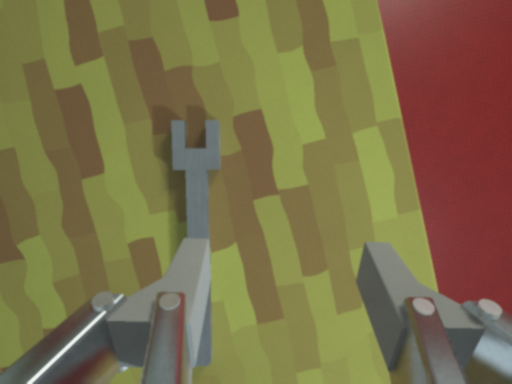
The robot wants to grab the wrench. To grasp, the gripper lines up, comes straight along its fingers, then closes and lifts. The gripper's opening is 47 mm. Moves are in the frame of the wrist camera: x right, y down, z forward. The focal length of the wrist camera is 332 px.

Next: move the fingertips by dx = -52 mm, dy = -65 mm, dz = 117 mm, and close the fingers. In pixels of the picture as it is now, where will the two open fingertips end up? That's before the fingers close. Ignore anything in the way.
(156, 125) and (227, 127)

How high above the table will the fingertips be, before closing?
17 mm

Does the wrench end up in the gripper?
No.

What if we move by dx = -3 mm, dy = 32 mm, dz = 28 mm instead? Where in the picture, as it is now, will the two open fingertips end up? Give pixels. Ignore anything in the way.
(212, 325) and (330, 327)

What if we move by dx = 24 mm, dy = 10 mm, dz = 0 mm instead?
(285, 292) and (435, 295)
